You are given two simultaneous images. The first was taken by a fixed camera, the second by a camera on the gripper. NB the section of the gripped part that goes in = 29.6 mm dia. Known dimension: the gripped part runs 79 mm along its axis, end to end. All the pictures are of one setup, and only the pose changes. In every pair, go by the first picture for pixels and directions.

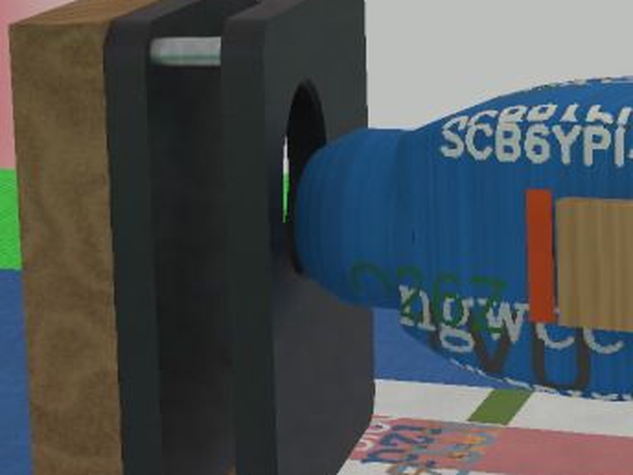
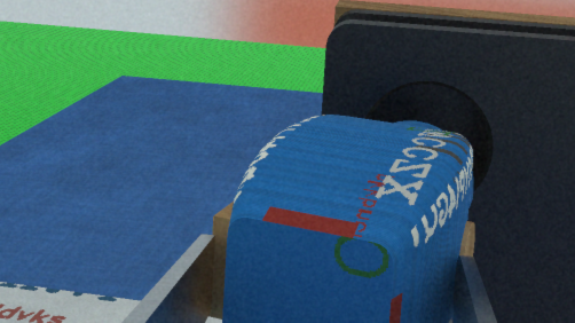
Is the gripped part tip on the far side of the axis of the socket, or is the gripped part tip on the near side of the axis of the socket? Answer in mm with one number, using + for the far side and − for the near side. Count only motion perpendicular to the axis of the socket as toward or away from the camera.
-0.1
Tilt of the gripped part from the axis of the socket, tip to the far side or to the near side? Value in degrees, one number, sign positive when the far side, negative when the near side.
14
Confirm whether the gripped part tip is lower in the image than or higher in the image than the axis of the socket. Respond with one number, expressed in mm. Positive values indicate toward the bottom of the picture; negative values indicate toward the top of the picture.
5.8

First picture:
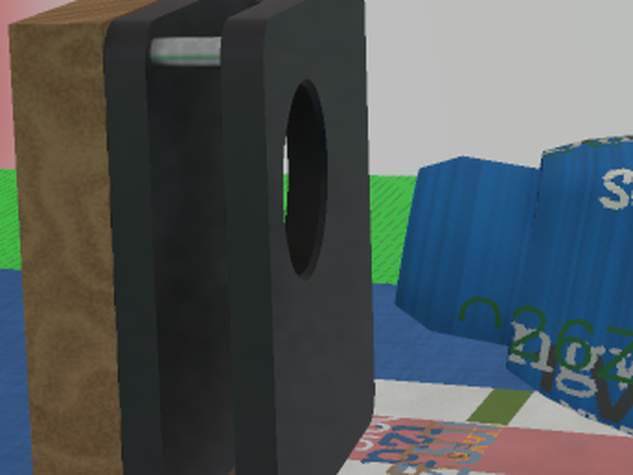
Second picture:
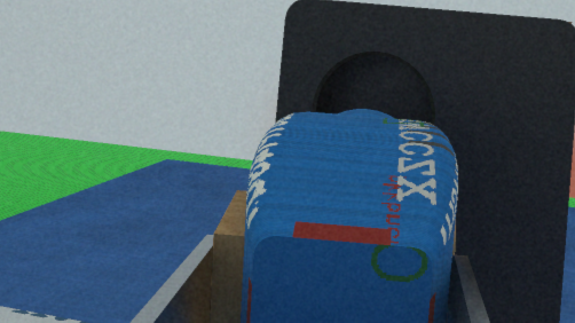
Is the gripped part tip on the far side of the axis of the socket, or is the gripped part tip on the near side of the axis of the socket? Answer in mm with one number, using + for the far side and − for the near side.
2.6
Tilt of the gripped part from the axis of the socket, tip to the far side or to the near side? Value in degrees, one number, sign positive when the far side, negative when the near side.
-8
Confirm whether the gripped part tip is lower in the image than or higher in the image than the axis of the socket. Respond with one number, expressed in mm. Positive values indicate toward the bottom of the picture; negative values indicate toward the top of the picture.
9.2

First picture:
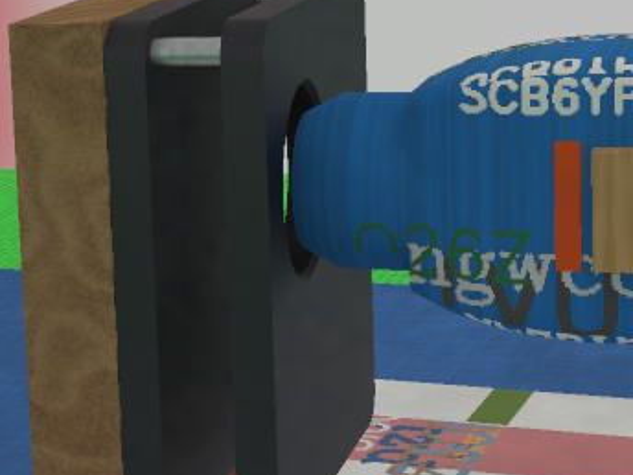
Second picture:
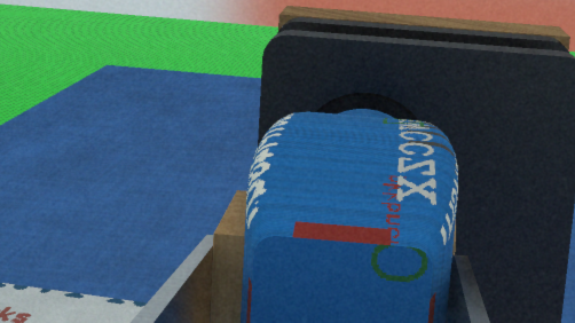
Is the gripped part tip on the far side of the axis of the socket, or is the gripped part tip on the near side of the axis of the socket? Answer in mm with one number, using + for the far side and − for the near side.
0.0
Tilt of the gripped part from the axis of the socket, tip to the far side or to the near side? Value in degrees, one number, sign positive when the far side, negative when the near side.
0
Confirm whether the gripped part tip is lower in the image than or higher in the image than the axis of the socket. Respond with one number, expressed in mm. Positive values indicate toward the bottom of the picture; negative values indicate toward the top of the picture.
0.0
